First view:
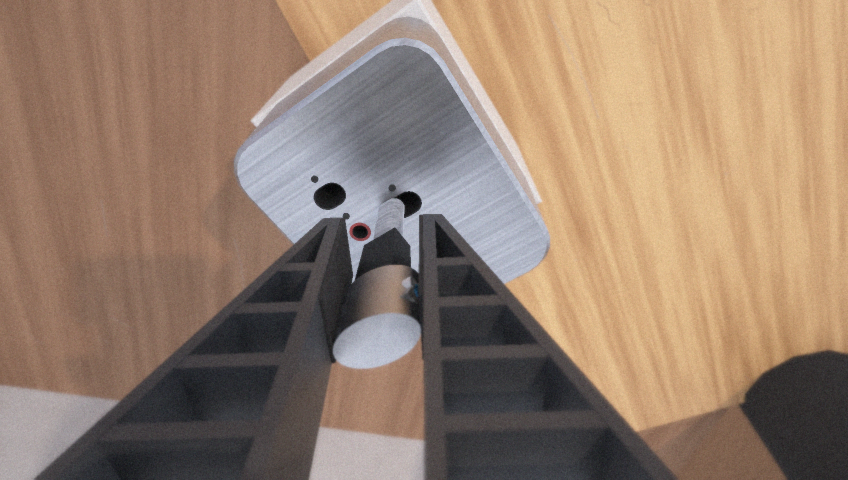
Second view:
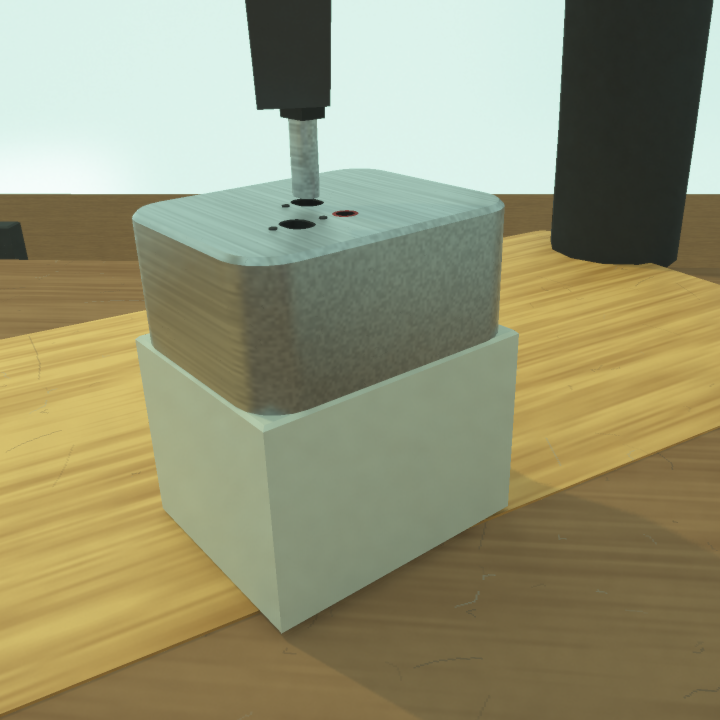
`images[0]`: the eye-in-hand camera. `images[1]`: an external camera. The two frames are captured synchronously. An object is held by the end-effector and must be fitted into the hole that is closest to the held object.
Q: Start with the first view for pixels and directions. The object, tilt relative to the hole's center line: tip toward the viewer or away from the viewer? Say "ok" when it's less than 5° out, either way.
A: ok

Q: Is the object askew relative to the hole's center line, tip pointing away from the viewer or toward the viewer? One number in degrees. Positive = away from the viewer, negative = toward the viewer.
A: -1
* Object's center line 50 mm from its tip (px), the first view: (377, 334)
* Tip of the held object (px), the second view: (306, 195)
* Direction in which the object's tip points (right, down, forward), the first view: [0.00, -0.54, 0.84]
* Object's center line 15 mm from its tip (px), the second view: (303, 133)
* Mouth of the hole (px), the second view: (307, 202)
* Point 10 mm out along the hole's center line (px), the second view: (304, 162)
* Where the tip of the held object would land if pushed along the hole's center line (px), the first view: (391, 204)

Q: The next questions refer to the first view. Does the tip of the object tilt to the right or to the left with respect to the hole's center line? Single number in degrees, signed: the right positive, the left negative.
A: 0
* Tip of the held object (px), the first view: (391, 208)
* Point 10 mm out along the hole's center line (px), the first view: (404, 222)

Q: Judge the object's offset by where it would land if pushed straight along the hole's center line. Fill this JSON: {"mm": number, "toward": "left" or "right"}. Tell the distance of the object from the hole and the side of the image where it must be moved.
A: {"mm": 4, "toward": "right"}

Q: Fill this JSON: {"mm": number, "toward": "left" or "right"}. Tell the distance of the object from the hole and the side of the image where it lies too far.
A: {"mm": 4, "toward": "left"}

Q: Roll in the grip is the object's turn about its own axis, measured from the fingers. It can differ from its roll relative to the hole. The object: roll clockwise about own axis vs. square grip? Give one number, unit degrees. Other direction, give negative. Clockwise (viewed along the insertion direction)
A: -31
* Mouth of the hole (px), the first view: (405, 204)
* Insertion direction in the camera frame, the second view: [0.03, 0.91, 0.42]
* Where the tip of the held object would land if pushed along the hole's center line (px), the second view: (306, 206)
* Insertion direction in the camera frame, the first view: [0.00, -0.53, 0.85]
